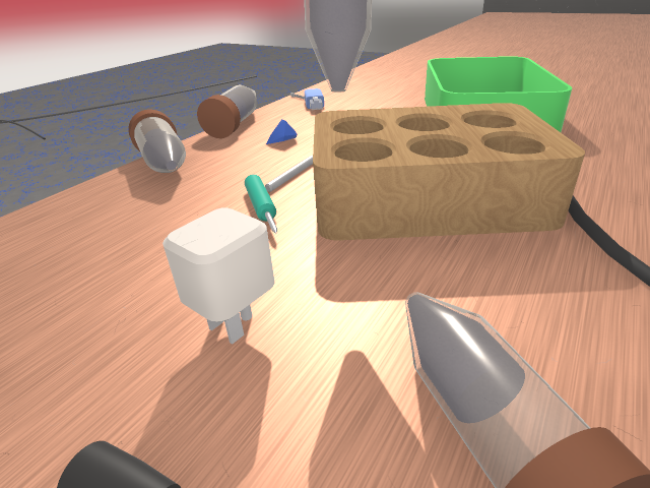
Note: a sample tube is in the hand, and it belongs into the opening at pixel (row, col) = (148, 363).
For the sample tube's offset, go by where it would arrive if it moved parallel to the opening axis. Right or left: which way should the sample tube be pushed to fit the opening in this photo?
It should be pushed to the right.
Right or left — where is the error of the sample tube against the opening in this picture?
Left
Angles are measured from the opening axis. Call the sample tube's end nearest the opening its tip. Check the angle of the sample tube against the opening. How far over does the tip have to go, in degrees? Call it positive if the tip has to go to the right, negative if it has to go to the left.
+2°
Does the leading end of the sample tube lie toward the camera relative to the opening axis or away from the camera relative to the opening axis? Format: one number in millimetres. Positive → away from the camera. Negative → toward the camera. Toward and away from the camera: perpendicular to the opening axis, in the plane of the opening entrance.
-12
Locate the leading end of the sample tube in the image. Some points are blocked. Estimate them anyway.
(338, 90)
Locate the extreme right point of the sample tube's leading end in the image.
(345, 90)
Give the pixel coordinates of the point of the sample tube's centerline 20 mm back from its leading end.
(338, 43)
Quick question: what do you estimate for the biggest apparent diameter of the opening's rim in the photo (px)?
58 px
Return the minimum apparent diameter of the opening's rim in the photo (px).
21 px
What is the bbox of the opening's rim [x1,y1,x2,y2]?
[334, 138, 392, 159]
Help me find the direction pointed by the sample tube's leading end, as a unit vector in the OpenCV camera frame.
[0.01, 0.83, 0.56]
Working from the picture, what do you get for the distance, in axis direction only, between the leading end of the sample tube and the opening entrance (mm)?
33 mm
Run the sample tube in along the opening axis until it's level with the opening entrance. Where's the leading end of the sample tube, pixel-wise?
(340, 158)
